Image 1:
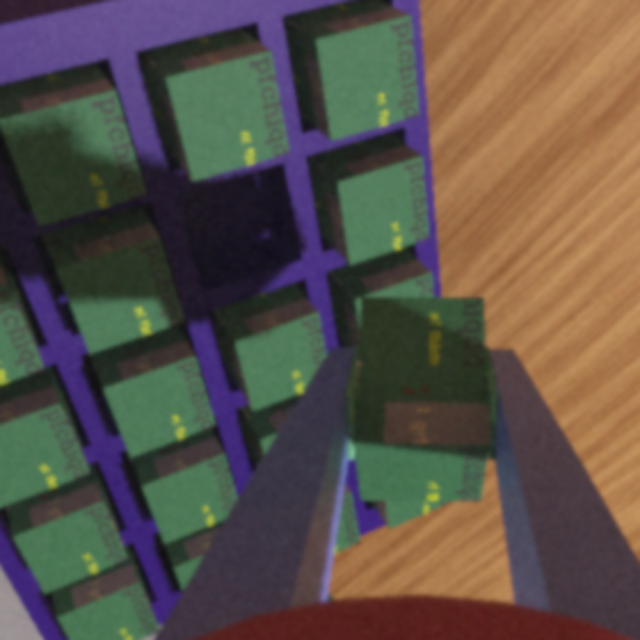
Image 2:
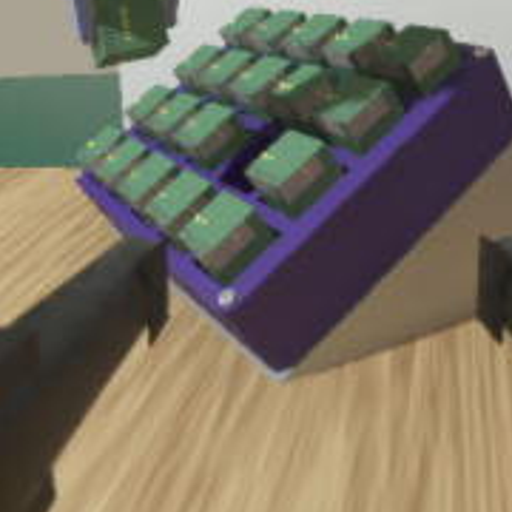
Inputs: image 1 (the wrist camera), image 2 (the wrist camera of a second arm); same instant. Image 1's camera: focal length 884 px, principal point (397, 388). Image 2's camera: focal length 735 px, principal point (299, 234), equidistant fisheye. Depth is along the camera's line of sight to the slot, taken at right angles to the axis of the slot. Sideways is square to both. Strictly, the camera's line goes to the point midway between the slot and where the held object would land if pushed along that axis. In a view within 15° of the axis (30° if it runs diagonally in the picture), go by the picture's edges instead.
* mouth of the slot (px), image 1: (242, 229)
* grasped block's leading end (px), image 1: (422, 332)
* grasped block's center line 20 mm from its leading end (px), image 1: (421, 412)
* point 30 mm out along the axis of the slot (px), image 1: (281, 277)
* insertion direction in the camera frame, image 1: [-0.45, -0.53, 0.72]
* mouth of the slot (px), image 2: (257, 163)
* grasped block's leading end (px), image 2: (131, 56)
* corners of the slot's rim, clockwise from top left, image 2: (216, 178), (264, 134), (299, 148), (248, 196)
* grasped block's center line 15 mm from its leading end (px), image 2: (123, 19)
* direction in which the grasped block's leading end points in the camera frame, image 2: [0.23, 0.97, 0.12]
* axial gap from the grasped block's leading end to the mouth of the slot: 74.2 mm
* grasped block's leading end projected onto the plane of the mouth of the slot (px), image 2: (231, 191)
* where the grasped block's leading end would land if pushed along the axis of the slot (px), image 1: (297, 203)
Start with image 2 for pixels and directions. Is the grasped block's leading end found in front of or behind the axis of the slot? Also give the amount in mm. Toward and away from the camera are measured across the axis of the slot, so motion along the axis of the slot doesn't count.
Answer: 6.5 mm in front
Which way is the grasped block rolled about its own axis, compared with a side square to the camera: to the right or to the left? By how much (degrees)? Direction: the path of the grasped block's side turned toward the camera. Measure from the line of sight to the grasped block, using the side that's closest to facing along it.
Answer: 13.6° right
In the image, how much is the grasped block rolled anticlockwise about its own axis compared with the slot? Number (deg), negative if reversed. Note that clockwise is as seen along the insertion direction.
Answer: 0.0
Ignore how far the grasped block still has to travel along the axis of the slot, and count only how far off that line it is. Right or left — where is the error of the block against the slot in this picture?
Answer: Left
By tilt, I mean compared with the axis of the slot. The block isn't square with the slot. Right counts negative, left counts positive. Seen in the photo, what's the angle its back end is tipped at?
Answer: -22.4°
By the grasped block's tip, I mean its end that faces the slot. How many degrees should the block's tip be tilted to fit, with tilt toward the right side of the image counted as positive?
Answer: 22.4°
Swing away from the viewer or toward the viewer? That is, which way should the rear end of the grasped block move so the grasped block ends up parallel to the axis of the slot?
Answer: toward
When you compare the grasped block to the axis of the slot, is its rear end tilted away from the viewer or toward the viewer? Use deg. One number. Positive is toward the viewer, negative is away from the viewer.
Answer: -27.5
